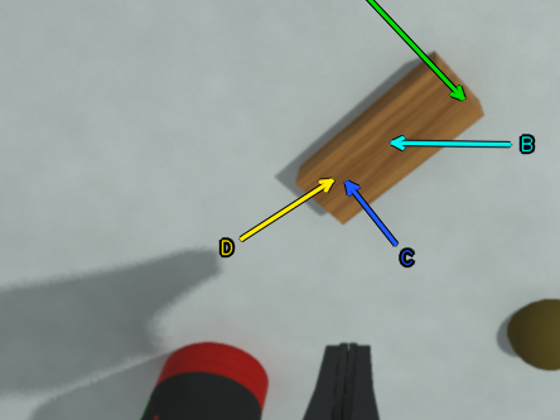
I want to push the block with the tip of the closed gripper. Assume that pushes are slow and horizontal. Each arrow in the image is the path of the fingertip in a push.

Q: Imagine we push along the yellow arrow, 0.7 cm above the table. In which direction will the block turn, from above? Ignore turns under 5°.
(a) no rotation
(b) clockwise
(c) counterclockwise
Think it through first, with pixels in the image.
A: The push goes from (241, 238) to (331, 180).
In the image, it goes mostly right.
The center of mass is at (386, 142).
The push's line passes through the center of mass.
Pushing right, through the center of mass, slides it with almost no turn.
Answer: a
